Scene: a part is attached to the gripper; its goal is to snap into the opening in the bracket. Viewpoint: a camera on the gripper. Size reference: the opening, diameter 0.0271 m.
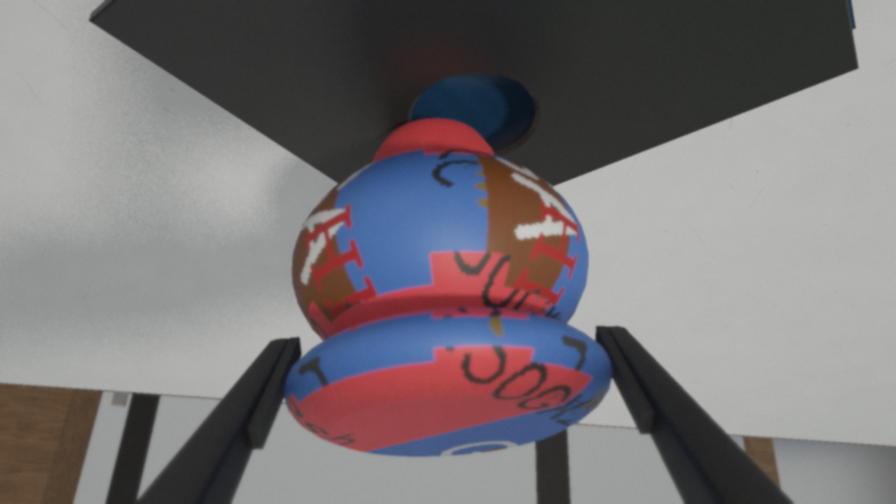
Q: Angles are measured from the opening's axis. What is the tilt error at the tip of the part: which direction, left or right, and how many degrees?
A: Left, 2°
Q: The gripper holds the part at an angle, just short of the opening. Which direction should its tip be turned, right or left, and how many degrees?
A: Right, 2 degrees
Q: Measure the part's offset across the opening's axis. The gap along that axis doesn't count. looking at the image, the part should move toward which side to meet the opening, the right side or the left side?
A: the right side
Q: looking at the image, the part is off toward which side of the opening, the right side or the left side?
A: the left side
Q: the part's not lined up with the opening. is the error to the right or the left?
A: to the left
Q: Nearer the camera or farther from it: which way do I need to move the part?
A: Nearer the camera.
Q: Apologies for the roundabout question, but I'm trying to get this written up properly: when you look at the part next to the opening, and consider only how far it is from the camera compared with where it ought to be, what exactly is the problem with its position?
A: It's too far from the camera
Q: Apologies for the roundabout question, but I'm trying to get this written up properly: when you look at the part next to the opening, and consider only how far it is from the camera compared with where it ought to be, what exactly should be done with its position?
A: Move it closer to the camera
